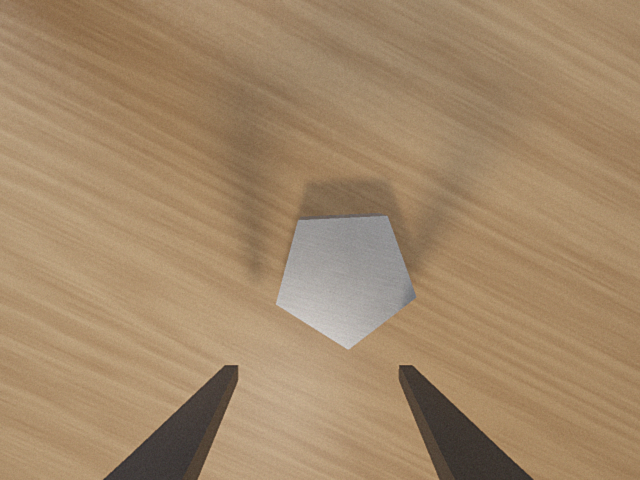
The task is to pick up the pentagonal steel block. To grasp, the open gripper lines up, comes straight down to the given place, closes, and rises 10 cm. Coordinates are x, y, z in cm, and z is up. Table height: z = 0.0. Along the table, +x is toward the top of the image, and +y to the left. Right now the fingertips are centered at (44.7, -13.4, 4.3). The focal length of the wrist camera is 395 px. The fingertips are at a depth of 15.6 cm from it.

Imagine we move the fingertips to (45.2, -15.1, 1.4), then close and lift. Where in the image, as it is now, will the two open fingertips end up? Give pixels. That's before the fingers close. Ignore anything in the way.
(288, 331) and (423, 331)

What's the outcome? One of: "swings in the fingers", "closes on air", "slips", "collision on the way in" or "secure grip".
slips

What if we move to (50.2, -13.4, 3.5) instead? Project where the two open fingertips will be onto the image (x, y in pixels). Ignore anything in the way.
(239, 230) and (397, 230)

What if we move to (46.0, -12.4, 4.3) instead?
(213, 340) and (375, 340)

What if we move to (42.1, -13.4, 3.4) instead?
(244, 419) and (392, 419)

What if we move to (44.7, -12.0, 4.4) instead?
(204, 372) and (365, 372)

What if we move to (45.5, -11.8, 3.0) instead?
(207, 340) and (356, 340)

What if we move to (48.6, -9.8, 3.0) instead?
(155, 267) and (307, 267)

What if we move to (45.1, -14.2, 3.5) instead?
(262, 352) and (415, 352)
